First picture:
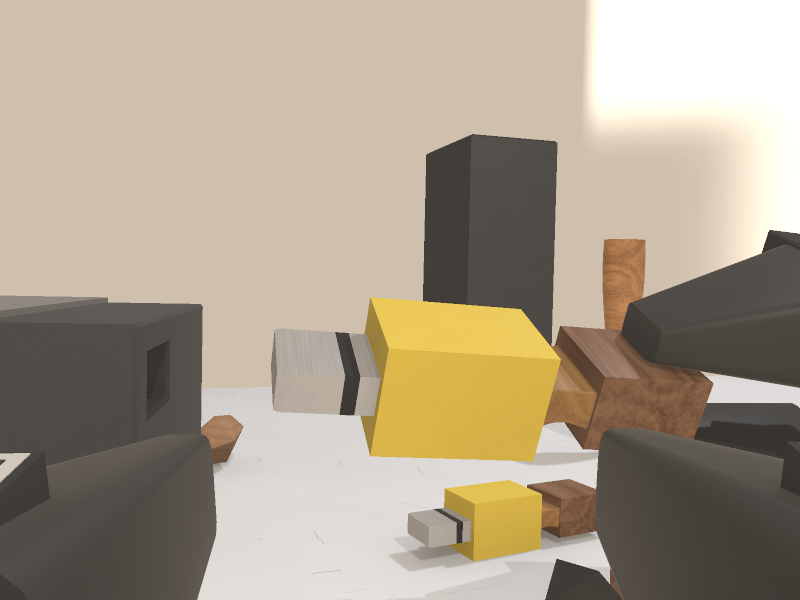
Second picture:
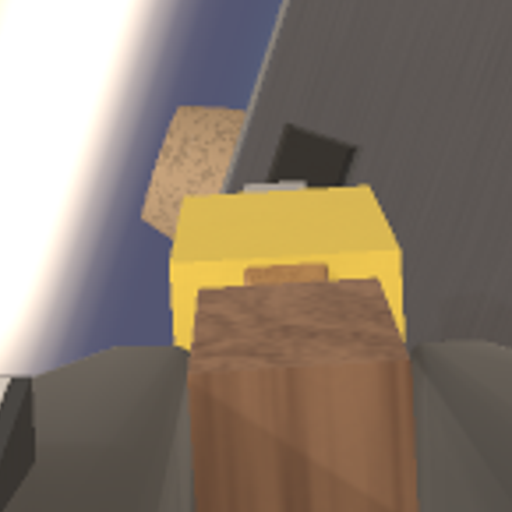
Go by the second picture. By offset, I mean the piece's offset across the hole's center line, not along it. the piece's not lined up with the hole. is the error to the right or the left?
to the left
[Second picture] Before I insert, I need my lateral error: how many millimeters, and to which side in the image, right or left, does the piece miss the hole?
2.1 mm, left
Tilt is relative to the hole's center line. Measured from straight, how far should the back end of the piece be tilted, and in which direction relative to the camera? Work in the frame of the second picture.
5°, away from the camera
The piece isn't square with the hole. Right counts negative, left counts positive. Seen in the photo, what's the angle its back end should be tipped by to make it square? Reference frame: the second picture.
4°
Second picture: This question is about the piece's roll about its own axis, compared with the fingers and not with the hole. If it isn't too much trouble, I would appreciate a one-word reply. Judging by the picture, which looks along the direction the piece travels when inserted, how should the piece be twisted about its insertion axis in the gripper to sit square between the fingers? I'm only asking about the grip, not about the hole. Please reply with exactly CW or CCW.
CW
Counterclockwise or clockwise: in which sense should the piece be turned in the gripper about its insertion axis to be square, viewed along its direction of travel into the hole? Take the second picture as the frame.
Clockwise
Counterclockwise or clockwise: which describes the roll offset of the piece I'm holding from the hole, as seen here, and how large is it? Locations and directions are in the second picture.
Counterclockwise, 21°.
